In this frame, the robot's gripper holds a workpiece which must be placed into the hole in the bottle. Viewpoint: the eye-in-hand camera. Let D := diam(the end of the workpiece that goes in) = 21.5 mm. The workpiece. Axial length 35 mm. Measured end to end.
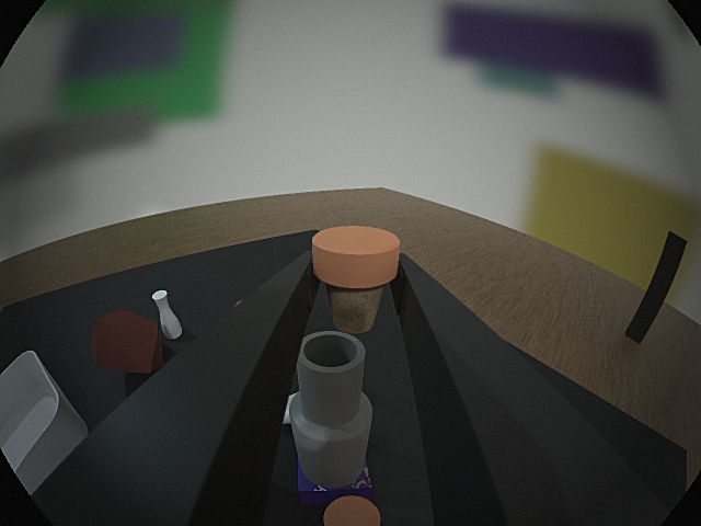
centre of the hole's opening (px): x=330, y=349
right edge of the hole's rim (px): x=357, y=350
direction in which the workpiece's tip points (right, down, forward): [-0.03, 0.93, 0.37]
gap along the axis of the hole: 1.3 cm
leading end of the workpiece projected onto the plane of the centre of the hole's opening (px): x=352, y=346
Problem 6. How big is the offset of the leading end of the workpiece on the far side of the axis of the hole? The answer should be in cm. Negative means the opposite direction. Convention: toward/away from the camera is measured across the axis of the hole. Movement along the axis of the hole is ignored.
0.3
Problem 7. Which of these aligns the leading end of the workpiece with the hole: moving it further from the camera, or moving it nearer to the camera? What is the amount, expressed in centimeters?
nearer, 0.3 cm
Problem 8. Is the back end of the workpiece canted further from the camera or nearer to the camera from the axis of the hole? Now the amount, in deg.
nearer, 5 deg
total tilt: 6 deg
